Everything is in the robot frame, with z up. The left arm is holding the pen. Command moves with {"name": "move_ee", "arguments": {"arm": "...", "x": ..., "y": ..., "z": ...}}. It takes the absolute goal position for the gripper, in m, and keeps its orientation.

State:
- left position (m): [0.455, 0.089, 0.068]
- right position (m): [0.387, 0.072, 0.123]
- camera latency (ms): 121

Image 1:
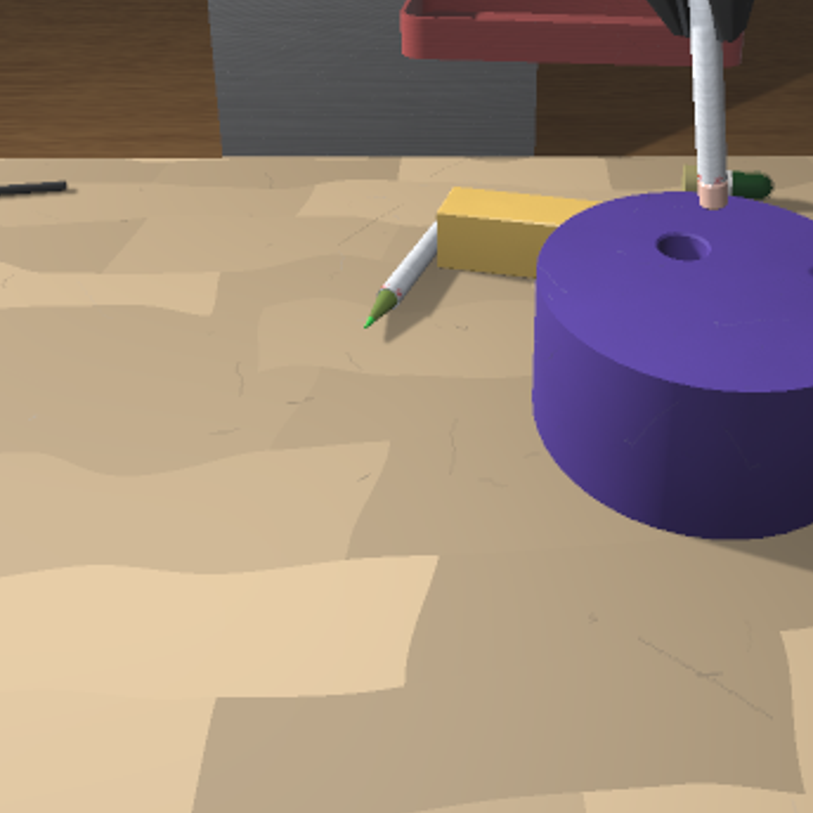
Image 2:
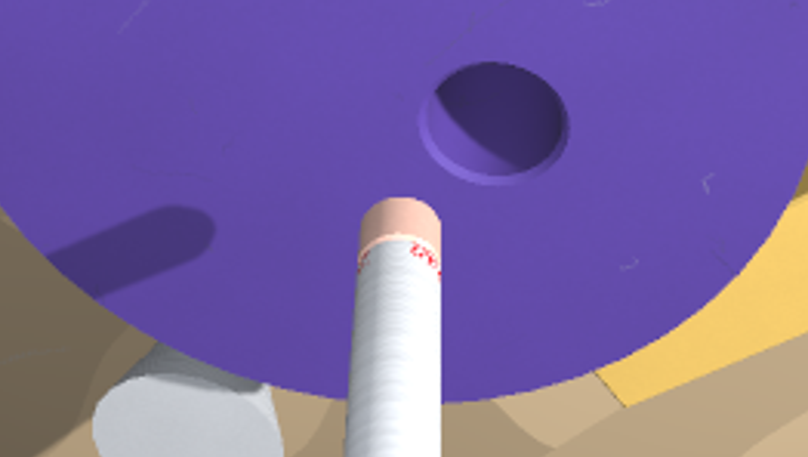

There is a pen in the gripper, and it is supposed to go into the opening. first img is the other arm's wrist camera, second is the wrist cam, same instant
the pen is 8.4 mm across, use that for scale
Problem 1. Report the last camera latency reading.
121 ms
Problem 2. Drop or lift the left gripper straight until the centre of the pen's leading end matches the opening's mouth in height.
{"name": "move_ee", "arguments": {"arm": "left", "x": 0.455, "y": 0.089, "z": 0.052}}
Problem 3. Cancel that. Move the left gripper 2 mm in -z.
{"name": "move_ee", "arguments": {"arm": "left", "x": 0.455, "y": 0.089, "z": 0.066}}
